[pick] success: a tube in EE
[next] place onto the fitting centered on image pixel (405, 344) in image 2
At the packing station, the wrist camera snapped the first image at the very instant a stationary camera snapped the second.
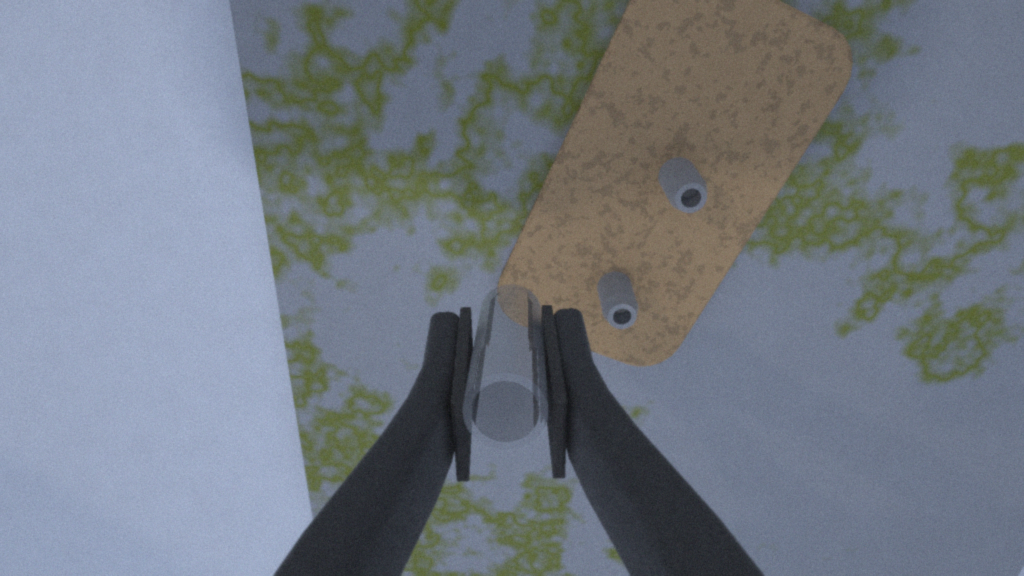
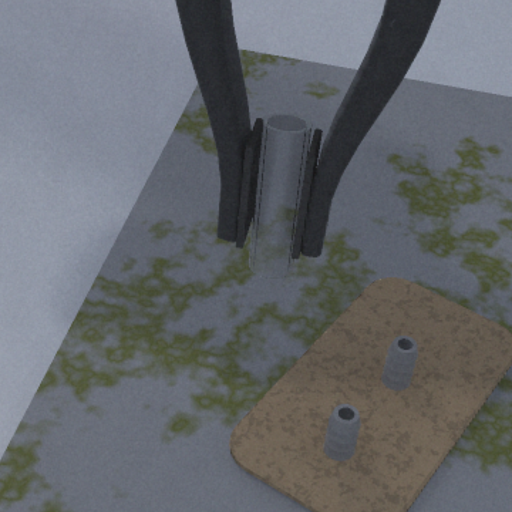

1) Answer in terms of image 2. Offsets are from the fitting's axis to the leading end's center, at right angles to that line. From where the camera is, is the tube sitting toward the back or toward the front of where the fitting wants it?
front

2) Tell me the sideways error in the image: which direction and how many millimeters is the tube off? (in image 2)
Left, 41.8 mm

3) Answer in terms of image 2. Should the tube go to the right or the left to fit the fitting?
It should go to the right.

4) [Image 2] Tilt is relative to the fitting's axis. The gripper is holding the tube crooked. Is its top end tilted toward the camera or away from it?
away

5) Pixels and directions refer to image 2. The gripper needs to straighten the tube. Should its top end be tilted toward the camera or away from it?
toward

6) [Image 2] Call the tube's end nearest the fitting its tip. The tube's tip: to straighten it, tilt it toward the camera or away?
Away, by 10°.
